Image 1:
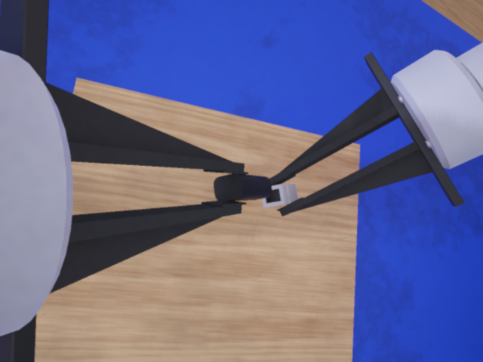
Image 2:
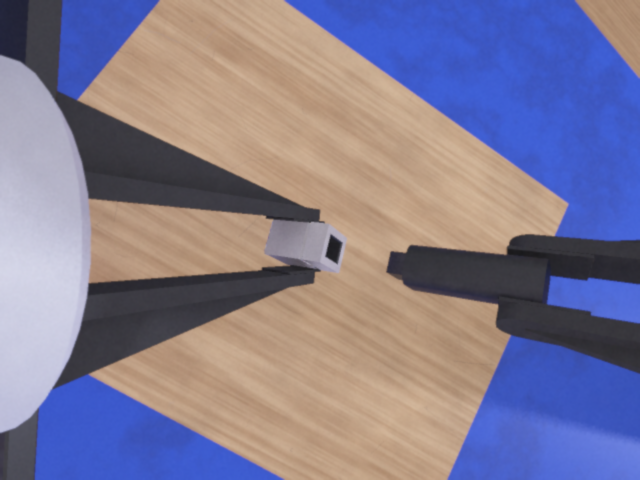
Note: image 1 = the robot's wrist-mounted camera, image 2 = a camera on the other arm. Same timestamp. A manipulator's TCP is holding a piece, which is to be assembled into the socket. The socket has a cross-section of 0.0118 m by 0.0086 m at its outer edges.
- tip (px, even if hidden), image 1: (263, 188)
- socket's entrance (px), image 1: (272, 196)
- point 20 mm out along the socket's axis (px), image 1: (260, 197)
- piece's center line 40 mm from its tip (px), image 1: (235, 187)
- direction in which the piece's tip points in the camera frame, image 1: [0.45, 0.03, 0.89]
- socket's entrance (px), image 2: (334, 249)
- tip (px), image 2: (393, 265)
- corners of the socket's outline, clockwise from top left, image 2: (330, 235), (342, 243), (337, 263), (325, 255)
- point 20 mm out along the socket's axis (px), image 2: (379, 255)
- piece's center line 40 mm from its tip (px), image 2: (513, 281)
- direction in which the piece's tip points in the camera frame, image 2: [-0.83, -0.10, 0.54]
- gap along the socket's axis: 2.91 cm
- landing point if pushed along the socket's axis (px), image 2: (322, 255)
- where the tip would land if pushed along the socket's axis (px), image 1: (281, 188)
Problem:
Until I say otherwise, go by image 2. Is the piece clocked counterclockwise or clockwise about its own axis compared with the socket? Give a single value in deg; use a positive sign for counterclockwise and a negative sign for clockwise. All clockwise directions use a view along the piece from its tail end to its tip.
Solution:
1
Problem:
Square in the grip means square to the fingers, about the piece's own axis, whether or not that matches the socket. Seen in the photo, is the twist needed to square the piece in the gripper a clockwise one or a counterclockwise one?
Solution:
It's a clockwise twist.
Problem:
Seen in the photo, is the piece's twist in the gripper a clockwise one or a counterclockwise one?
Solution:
It's a counterclockwise twist.
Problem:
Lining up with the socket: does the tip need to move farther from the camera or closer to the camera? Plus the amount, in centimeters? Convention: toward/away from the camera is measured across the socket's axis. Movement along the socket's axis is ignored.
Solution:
farther, 0.95 cm
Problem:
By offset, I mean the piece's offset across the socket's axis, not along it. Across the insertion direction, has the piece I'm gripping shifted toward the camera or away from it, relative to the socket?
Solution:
It has shifted toward the camera.
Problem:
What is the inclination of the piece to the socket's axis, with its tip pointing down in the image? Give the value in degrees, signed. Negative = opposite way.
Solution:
1
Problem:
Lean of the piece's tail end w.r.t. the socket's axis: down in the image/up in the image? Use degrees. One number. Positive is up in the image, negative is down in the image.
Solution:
1
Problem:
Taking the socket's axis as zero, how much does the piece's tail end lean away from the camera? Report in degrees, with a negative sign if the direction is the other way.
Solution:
-5
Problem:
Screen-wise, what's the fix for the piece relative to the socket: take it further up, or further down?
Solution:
Take it further up on the screen.
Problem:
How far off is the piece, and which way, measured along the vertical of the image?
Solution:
2.9 mm toward the bottom
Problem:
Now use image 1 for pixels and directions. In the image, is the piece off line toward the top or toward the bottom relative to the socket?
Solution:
Toward the top
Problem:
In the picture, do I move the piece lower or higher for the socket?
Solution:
Move it lower in the picture.
